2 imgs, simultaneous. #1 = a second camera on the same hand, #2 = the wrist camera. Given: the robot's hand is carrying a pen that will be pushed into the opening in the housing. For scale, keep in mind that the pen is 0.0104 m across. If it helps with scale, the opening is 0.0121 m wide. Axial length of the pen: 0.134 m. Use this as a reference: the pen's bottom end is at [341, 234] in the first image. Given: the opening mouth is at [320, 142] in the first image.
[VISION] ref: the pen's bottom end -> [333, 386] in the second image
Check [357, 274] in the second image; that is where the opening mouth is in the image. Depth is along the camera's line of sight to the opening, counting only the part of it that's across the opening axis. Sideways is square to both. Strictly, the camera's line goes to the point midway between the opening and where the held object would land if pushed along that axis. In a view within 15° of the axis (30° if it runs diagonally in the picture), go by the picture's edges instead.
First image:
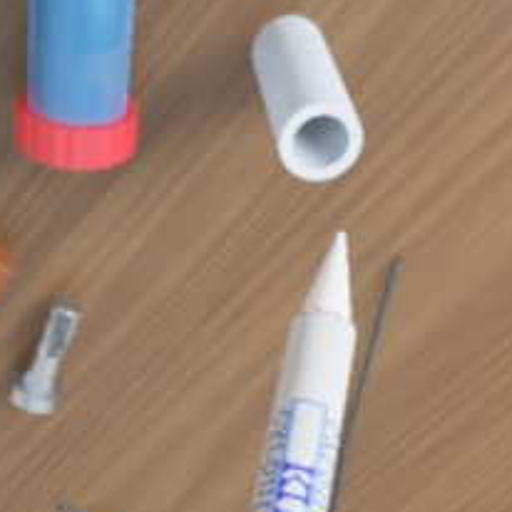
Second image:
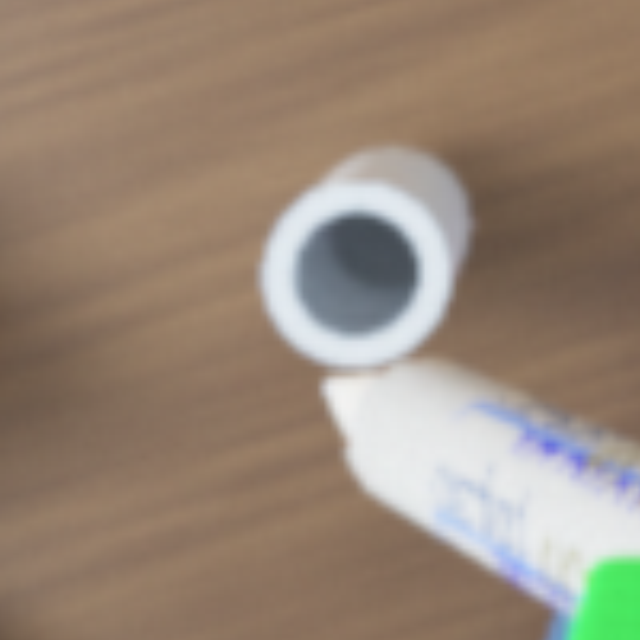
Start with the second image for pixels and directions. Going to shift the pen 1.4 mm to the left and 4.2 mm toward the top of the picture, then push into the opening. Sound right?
No. Swing the pen's tail end 19 degrees to the left, pivoting on its leading end. Then make that move, and guide it straight in.
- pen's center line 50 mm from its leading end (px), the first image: [299, 451]
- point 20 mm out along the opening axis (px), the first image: [337, 188]
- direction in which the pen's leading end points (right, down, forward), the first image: [0.21, -0.77, 0.60]
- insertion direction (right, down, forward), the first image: [-0.06, -0.66, 0.75]
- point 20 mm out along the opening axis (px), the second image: [338, 299]
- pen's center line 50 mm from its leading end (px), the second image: [531, 489]
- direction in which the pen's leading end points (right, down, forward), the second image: [-0.42, 0.04, 0.90]
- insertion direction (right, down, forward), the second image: [-0.10, 0.04, 0.99]
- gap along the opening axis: 42.0 mm
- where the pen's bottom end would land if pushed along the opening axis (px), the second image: [372, 319]
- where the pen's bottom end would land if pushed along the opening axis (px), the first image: [304, 130]
